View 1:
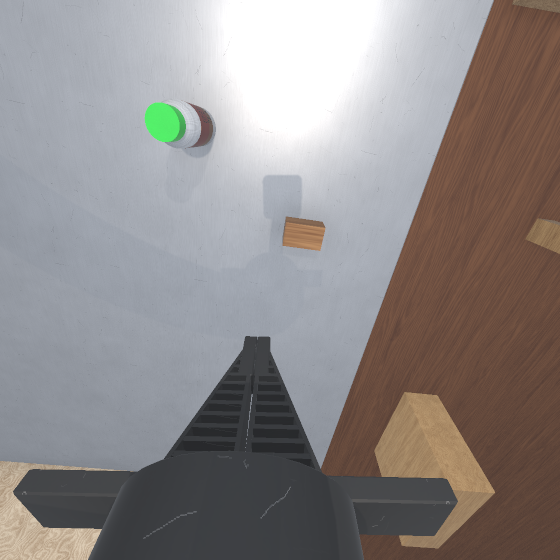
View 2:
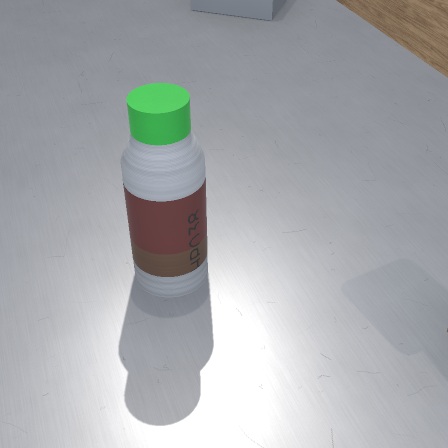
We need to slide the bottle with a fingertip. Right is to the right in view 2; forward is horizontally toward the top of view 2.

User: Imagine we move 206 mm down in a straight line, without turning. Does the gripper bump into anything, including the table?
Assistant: No
